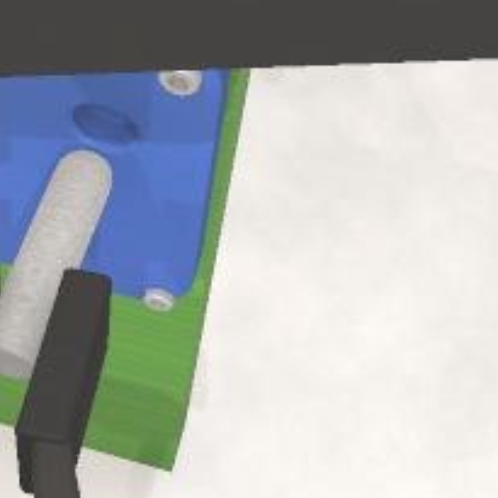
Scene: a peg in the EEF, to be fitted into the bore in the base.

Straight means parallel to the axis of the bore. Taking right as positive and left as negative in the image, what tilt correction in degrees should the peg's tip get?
-2°
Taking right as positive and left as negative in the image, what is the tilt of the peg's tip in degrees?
2°
